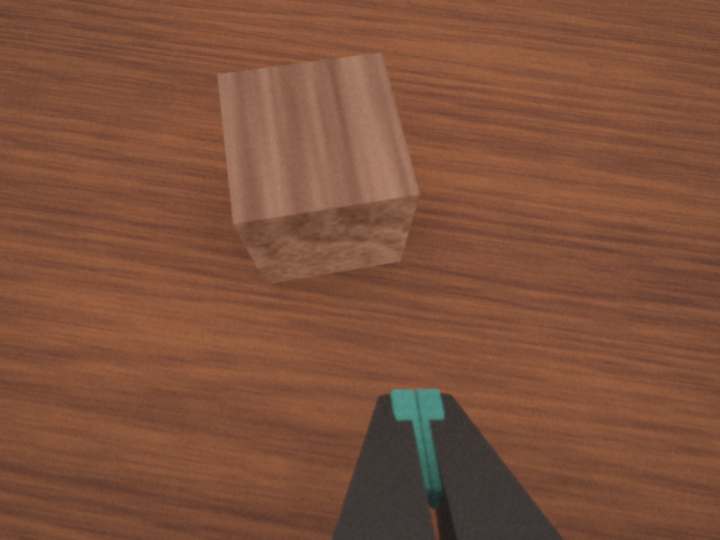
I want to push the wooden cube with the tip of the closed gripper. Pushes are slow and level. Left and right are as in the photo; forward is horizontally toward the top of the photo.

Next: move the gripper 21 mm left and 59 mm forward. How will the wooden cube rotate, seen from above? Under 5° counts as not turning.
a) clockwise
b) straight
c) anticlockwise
b
